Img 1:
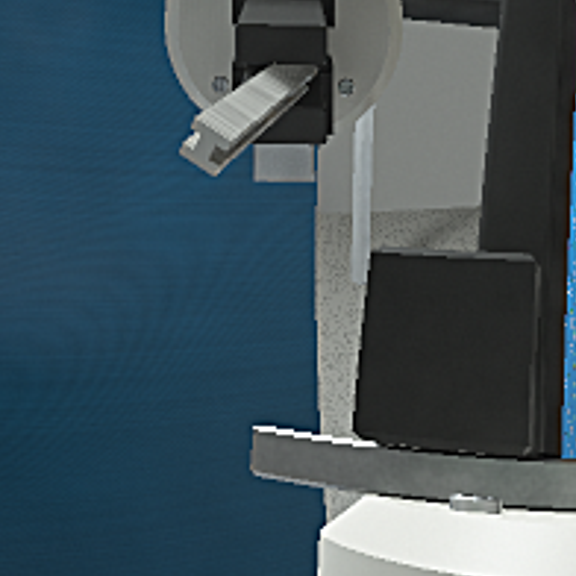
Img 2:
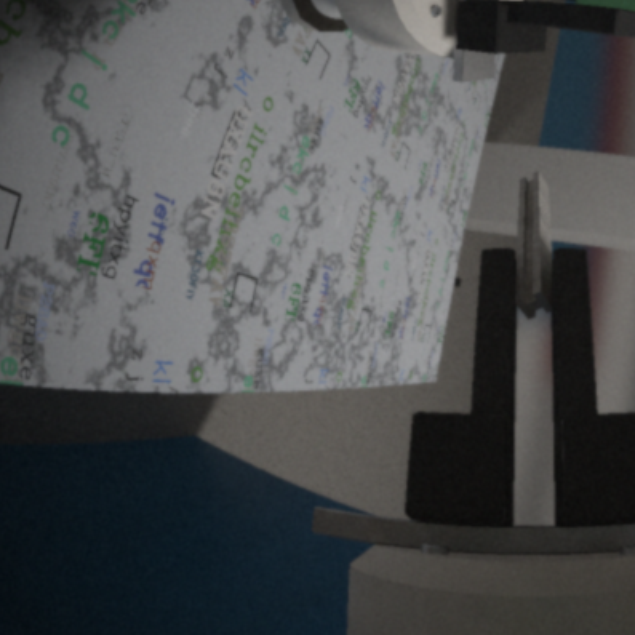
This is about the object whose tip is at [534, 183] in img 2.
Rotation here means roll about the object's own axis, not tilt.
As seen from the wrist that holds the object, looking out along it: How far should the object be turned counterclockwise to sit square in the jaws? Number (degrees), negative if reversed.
-27.9

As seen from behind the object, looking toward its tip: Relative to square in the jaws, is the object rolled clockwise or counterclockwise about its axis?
Counterclockwise

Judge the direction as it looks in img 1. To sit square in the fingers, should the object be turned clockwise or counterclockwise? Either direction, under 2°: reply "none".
Counterclockwise

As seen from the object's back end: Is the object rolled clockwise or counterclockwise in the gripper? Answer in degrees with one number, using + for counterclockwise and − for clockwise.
27.9
